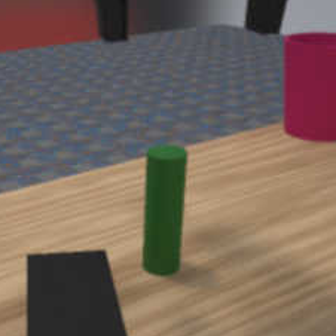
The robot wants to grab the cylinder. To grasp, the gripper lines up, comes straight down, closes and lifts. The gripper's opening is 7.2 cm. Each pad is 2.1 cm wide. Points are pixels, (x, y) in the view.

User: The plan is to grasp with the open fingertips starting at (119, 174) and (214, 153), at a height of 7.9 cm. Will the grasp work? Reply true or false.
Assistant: true
